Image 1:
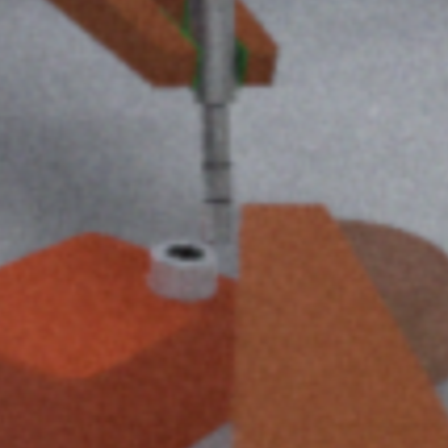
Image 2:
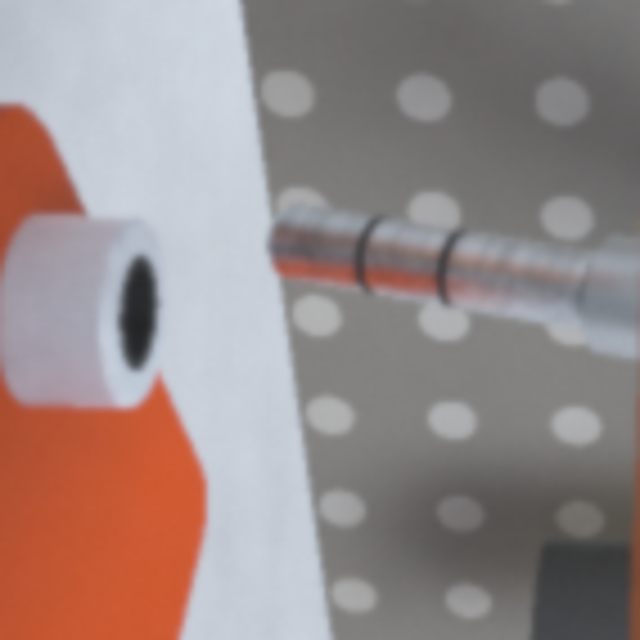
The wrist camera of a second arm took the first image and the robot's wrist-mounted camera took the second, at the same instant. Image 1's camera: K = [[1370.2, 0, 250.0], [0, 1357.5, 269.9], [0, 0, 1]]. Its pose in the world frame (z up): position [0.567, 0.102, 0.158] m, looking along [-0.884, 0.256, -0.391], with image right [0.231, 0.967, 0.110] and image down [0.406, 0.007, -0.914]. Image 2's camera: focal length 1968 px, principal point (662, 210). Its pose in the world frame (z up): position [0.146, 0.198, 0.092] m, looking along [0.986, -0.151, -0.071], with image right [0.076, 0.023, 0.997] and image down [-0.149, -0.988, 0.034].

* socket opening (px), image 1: (185, 252)
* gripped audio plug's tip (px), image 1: (218, 244)
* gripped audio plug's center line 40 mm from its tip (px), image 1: (213, 55)
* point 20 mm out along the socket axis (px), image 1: (193, 168)
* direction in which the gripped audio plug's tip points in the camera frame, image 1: [0.03, 0.99, 0.12]
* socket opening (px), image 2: (138, 313)
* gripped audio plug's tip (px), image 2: (280, 238)
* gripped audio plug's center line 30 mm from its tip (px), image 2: (607, 293)
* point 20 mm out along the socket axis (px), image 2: (392, 322)
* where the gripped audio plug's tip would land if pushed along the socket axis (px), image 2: (190, 235)
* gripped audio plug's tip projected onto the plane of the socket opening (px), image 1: (215, 277)
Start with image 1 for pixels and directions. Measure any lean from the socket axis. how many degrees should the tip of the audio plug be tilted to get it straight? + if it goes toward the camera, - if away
-17°
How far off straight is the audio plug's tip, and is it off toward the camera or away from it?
17°, toward the camera
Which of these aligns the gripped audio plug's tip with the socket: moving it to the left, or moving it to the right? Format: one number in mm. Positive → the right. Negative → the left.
-7
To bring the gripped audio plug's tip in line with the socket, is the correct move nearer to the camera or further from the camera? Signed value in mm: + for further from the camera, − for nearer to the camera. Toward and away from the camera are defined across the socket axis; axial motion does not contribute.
+12
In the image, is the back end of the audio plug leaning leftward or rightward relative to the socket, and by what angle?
Leftward, 8°
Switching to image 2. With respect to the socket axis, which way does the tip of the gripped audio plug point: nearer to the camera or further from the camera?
further
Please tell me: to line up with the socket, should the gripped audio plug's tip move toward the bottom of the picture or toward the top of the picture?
down
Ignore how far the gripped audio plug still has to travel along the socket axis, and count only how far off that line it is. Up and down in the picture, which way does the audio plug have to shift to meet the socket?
Down
